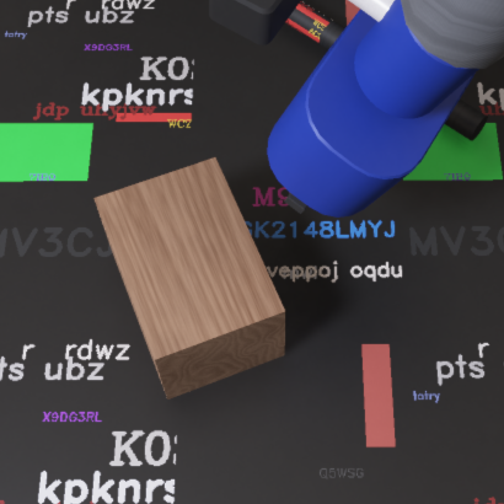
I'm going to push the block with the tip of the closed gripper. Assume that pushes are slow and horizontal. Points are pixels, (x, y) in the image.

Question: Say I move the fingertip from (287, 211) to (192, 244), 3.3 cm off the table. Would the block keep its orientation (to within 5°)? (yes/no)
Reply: no
